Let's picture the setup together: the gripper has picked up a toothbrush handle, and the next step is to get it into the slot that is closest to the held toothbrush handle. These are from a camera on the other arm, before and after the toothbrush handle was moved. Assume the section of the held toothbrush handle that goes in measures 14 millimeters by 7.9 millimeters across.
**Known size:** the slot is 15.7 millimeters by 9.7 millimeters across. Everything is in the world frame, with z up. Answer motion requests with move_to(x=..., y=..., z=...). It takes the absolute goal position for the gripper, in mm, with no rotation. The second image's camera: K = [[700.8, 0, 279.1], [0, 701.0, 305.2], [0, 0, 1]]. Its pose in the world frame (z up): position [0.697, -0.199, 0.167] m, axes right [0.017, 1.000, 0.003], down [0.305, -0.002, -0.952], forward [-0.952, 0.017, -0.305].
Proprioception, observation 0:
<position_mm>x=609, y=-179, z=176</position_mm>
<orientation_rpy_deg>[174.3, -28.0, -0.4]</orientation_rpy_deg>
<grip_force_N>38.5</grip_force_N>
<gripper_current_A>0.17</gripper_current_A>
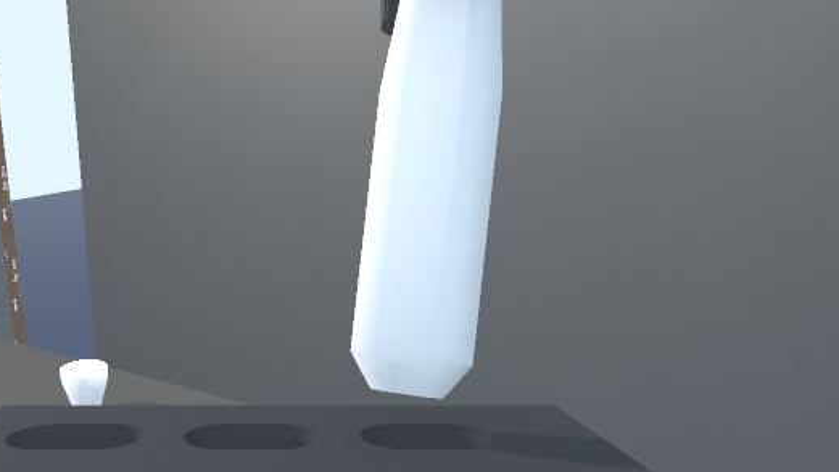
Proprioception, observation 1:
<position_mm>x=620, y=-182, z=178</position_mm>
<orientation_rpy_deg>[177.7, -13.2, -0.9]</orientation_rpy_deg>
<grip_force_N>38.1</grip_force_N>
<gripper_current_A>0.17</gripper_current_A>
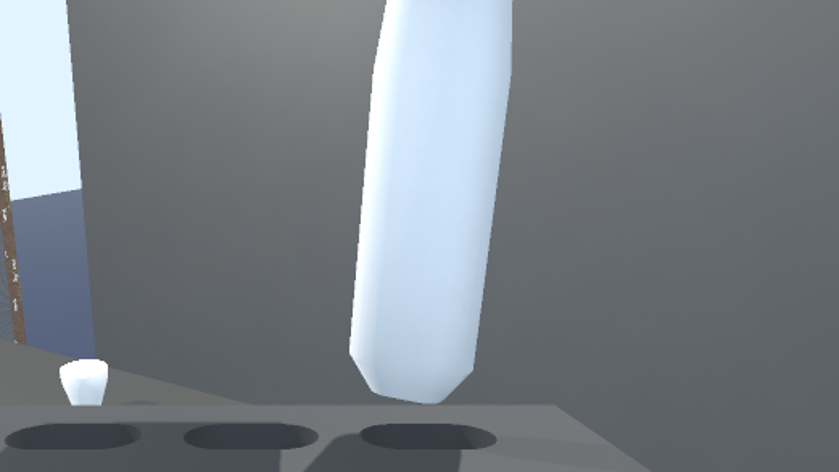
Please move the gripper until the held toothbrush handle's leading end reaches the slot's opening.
move_to(x=621, y=-179, z=173)
